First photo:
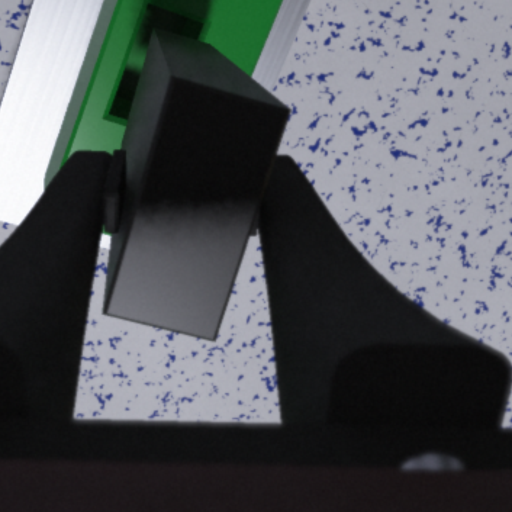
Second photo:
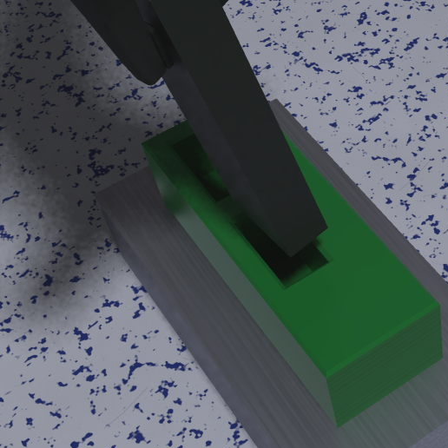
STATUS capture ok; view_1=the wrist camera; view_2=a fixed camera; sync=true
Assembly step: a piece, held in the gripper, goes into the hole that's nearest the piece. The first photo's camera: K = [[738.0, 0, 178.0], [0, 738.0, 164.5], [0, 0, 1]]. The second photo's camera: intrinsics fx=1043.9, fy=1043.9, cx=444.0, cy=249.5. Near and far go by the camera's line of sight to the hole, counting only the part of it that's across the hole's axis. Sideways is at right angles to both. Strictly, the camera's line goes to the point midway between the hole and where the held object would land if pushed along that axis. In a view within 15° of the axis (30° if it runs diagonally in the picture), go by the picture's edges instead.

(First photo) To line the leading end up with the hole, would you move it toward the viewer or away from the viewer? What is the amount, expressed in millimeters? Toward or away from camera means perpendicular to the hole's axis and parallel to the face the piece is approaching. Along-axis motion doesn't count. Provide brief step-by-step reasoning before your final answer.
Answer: The first photo: leading end at (164, 93), hole at (156, 70)
The second photo: leading end at (281, 217), hole at (280, 239)
Let g be the gap along the axis, d the offset away from the first photo's camera, and s the offset to the right in the first photo
s ≈ -0.8 mm
In the first photo it looks 6.4 mm out along the axis: 0.27 g + 0.96 d + 0.01 s = 6.4
In the second photo it looks 6.9 mm out along the axis: 0.61 g - 0.31 d + 0.73 s = 6.9
Solving: g = 13.7 mm, d = 2.8 mm
So: 2.8 mm toward

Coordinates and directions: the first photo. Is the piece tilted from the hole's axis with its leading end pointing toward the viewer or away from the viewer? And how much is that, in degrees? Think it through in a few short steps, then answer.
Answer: Leading end at (164, 93)
50 mm back along its center line: (173, 129)
If it were straight, that would be at (198, 161)
The difference has a component of 38.2 px toward the viewer
At about 4.67 px/mm, that's 38.2 / 4.67 = 8.2 mm
Its tail end leans asin(8.2 / 50) = 9° that way, so its leading end points away from the viewer
So: 9 degrees away

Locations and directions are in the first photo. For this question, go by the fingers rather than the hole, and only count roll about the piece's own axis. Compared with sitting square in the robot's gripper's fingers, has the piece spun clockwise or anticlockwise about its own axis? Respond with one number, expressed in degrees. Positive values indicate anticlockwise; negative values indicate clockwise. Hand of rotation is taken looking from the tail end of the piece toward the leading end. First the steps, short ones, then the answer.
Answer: Across its leading end, its midline runs from (139, 86) to (190, 101)
Square in the fingers, that would run from (138, 93) to (191, 94)
So it's rolled about 15° clockwise
So: -15

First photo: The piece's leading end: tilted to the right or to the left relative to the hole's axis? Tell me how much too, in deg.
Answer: 2 degrees right

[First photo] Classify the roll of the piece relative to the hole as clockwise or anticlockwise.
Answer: anticlockwise

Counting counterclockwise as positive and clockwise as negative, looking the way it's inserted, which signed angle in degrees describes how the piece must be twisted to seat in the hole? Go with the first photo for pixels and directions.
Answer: -4°
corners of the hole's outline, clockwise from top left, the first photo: (148, 3), (205, 24), (163, 133), (108, 115)
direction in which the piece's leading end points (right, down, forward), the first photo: [-0.05, -0.23, 0.97]
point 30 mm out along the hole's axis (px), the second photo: (265, 181)
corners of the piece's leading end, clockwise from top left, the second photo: (239, 205), (272, 179), (326, 229), (291, 256)
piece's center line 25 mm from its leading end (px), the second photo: (255, 168)
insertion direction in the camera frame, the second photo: [0.02, 0.59, 0.81]
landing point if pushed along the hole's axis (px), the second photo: (288, 242)
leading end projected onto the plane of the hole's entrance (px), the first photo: (158, 80)
